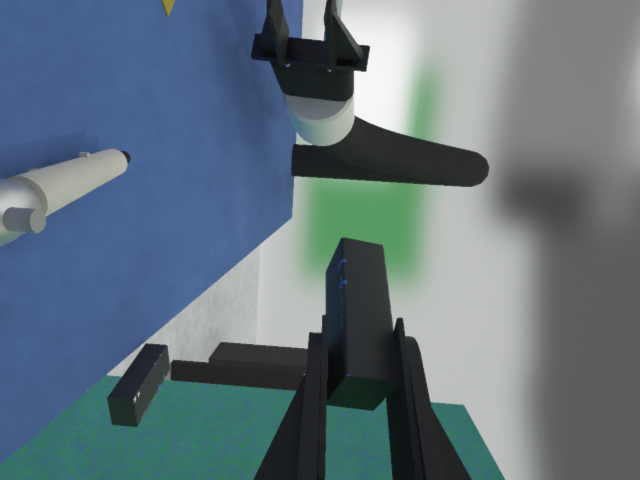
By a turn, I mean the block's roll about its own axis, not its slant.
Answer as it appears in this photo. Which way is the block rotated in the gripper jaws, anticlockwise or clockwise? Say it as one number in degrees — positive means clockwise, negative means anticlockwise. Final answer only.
+14

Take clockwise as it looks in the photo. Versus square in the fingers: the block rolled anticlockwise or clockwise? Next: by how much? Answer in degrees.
14° clockwise

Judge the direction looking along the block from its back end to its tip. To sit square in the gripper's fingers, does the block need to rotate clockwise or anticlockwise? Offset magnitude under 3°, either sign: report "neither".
Anticlockwise

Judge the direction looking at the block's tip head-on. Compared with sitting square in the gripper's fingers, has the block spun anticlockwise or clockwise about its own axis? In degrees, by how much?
14° anticlockwise
